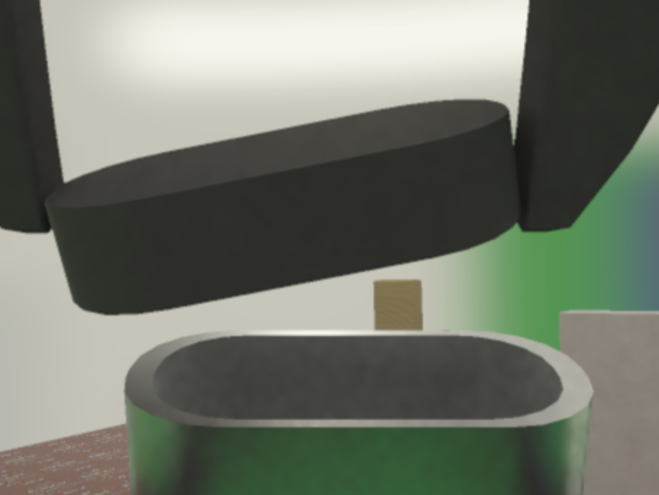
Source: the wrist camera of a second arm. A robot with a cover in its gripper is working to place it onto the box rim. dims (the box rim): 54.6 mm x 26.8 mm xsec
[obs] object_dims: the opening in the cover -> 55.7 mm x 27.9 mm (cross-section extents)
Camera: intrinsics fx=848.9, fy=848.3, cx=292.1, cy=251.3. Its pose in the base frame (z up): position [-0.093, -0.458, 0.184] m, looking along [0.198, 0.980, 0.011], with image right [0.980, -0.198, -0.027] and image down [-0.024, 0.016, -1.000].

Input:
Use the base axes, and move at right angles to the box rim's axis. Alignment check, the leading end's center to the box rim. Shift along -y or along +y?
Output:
-y
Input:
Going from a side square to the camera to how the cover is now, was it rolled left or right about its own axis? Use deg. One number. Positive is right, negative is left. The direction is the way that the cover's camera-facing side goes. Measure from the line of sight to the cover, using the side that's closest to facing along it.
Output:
-1
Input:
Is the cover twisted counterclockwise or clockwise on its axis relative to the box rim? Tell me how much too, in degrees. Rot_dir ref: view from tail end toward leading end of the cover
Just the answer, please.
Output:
Counterclockwise, 3 degrees
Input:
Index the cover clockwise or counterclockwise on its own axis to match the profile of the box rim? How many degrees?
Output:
Clockwise, 3 degrees
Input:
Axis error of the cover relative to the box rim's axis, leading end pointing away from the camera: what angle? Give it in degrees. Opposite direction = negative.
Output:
1
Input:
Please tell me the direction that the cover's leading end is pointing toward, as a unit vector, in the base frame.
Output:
[0.22, 0.26, -0.94]
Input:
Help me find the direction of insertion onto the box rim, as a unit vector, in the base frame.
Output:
[0.04, 0.30, -0.95]
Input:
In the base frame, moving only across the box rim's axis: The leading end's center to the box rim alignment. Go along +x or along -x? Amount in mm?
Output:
+x, 5 mm
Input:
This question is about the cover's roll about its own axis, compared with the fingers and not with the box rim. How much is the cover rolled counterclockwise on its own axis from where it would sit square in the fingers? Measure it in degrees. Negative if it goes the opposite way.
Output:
3
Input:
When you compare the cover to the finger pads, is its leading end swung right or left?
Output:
Right
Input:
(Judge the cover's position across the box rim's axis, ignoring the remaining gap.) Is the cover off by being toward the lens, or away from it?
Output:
Away from the lens, 12 mm.
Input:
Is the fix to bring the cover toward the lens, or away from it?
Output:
Toward the lens, 12 mm.
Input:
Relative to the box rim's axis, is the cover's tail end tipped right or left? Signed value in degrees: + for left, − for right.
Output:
10
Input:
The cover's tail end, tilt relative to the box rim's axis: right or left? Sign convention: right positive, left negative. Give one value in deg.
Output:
-10
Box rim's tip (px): [355, 372]
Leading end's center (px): [294, 247]
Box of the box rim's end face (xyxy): [124, 330, 590, 427]
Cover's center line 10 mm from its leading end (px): [279, 173]
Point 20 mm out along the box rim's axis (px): [357, 210]
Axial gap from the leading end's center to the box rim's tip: 12 mm
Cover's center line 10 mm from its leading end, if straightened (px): [294, 171]
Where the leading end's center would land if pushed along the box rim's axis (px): [295, 333]
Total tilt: 11 degrees
